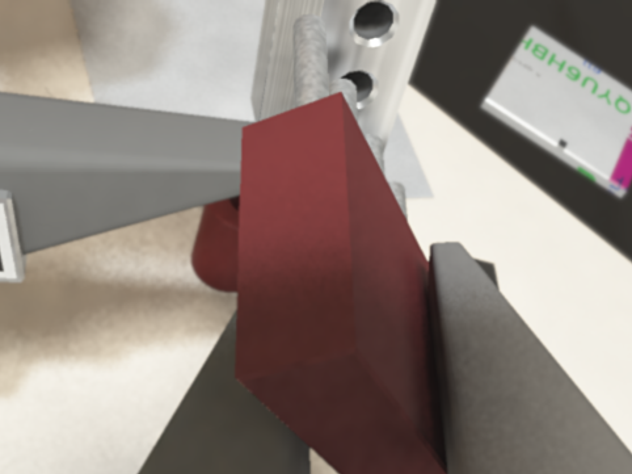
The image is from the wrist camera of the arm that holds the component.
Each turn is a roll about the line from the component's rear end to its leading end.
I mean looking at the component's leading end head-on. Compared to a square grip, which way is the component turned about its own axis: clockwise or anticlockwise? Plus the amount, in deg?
clockwise, 19°
